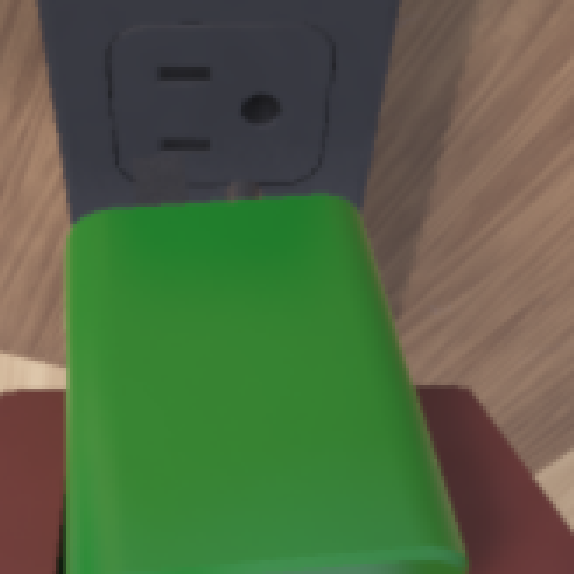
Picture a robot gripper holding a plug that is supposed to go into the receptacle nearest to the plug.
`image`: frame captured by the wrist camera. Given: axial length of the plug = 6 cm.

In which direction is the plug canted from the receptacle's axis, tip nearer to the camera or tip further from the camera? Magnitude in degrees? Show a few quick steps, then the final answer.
If it were straight, the plug would be seen about 43° from end-on
It's seen about 42° from end-on
Its back end leans 43 - 42 = 1° nearer to the camera, so its tip points further from the camera
Answer: further, 1°

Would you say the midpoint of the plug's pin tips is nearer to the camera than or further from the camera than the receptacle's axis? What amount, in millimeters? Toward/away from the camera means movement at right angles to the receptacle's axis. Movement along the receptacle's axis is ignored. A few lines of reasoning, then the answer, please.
Tip at (198, 193), receptacle at (220, 111)
Gap along the axis ≈ 18.4 mm
Pushed straight in, it lands at (197, 105)
Its miss has a component of 6.8 px nearer to the camera
Scale that way ≈ 5.54 px/mm
Offset = 6.8 / 5.54 = 1.2 mm
Answer: nearer, 1.2 mm

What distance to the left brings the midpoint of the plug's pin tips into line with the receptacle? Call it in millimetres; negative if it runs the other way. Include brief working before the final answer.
Tip at (198, 193), receptacle at (220, 111)
Gap along the axis ≈ 18.4 mm
Pushed straight in, it lands at (197, 105)
Its miss has a component of 22.7 px to the left
Scale that way ≈ 6.91 px/mm
Offset = 22.7 / 6.91 = 3.3 mm
Answer: -3.3

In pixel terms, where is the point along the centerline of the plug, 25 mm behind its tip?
(219, 341)

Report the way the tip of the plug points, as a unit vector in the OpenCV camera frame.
[-0.09, -0.75, 0.66]

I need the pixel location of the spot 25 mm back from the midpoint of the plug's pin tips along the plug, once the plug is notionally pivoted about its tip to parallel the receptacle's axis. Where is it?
(201, 344)
